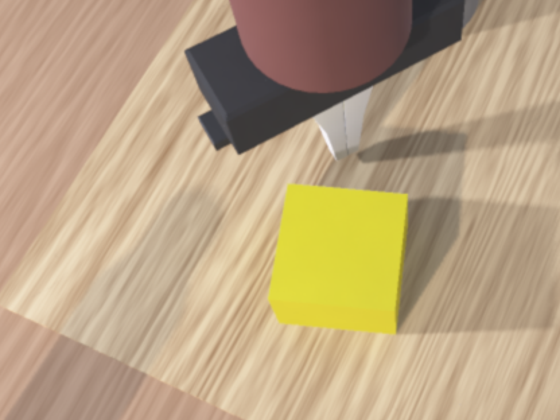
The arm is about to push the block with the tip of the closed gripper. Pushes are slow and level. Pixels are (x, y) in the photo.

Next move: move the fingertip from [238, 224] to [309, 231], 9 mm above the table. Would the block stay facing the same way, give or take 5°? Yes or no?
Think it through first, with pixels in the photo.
In the photo, it goes mostly right.
The center of mass is at [342, 259]. Projected to the push's height, it's at [343, 266].
The push's line passes above the center of mass.
Pushing right, above the center of mass, turns it clockwise.
Answer: No
